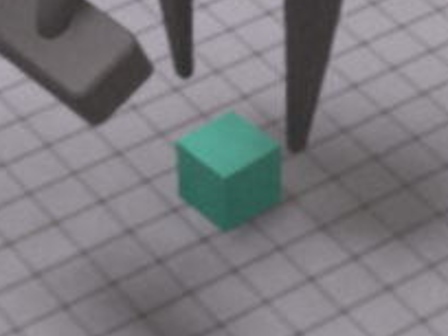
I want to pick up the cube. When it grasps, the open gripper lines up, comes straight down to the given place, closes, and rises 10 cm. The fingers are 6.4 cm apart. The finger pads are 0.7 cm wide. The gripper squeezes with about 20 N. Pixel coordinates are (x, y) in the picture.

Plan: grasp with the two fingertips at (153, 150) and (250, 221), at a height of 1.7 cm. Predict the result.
It's held firmly, and lifts cleanly.
